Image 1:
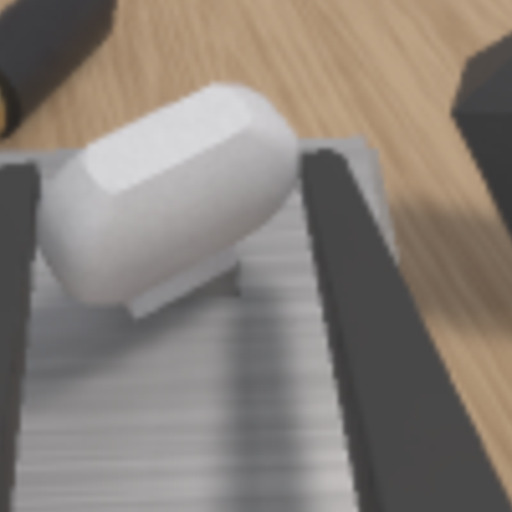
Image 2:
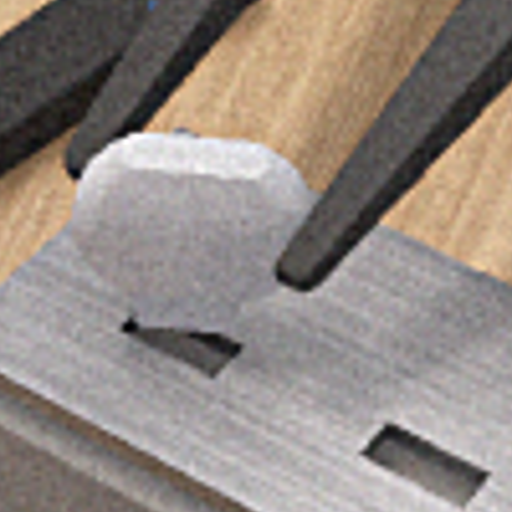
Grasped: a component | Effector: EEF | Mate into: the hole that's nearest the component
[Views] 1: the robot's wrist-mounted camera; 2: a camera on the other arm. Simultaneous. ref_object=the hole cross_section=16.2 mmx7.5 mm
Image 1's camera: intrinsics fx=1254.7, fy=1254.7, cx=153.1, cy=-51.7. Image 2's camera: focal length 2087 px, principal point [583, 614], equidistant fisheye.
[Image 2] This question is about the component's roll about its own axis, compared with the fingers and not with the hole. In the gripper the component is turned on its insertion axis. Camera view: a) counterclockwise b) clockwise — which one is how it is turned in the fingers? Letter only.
a
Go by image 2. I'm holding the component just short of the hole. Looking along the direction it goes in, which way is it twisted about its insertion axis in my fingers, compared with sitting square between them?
Counterclockwise
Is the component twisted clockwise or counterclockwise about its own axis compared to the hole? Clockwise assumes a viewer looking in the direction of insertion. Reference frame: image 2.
counterclockwise
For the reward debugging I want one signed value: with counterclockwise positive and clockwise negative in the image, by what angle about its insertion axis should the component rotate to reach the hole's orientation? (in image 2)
-29°
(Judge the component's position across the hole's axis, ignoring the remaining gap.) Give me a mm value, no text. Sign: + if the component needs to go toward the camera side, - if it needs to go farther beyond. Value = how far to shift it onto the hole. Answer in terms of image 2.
1.7
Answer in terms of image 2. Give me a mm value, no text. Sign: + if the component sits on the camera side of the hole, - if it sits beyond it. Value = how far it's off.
-1.7
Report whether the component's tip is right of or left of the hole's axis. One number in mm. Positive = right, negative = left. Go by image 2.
1.2
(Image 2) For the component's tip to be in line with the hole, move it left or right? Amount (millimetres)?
left, 1.2 mm
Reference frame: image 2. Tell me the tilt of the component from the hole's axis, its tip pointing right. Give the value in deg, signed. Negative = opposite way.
0
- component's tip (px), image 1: [174, 276]
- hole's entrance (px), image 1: [173, 272]
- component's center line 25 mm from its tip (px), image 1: [168, 158]
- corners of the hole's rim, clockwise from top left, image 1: [109, 248], [235, 243], [240, 296], [110, 301]
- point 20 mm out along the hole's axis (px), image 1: [169, 181]
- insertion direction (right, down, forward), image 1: [0.03, 0.70, 0.71]
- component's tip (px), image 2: [190, 316]
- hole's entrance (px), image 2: [181, 337]
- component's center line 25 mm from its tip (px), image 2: [194, 178]
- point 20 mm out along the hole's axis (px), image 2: [183, 230]
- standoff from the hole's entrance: 2.5 mm
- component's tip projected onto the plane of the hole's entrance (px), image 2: [190, 329]
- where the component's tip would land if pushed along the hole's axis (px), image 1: [174, 286]
